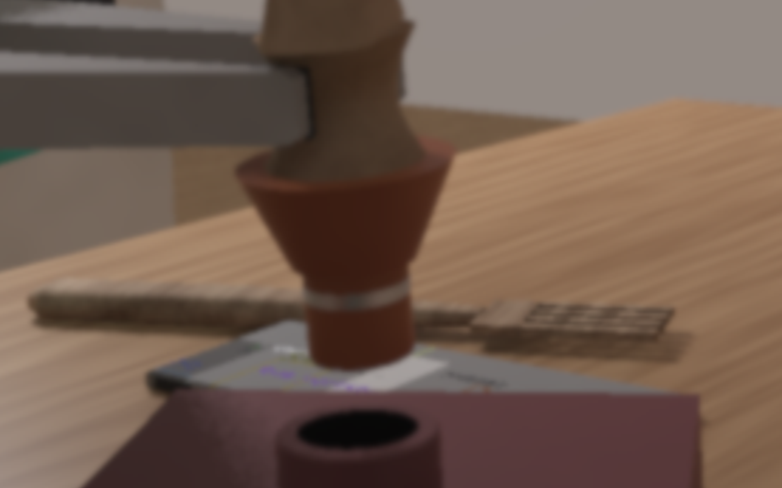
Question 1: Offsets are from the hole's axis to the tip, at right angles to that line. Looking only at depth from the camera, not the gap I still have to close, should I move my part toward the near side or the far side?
Toward the near side.
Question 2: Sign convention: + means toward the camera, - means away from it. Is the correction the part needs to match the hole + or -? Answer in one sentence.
The correction is +.
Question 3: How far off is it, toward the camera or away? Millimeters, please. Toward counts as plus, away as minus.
-2.7 mm
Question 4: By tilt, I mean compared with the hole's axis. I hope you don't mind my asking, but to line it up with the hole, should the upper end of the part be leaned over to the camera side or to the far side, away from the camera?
Far side
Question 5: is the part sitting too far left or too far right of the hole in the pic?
too far right
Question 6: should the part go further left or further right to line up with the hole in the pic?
further left
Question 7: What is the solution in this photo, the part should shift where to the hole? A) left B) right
A
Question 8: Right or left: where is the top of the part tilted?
left
